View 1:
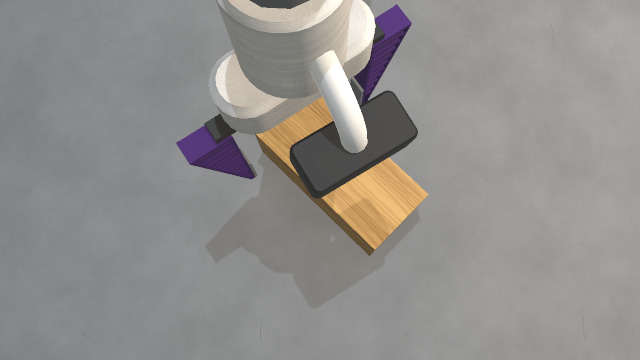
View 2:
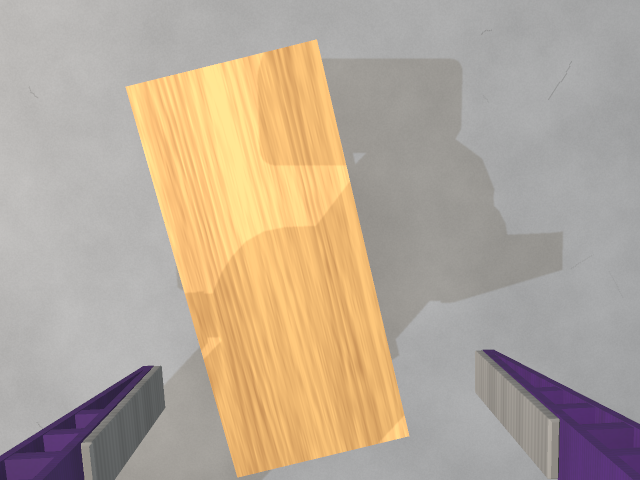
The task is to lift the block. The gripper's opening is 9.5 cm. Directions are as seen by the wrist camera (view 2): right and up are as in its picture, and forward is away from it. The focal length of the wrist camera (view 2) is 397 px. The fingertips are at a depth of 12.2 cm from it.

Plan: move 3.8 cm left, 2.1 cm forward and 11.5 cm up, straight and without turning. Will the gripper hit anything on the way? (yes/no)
no

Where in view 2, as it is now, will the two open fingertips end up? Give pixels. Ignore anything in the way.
[81, 43] and [346, 33]
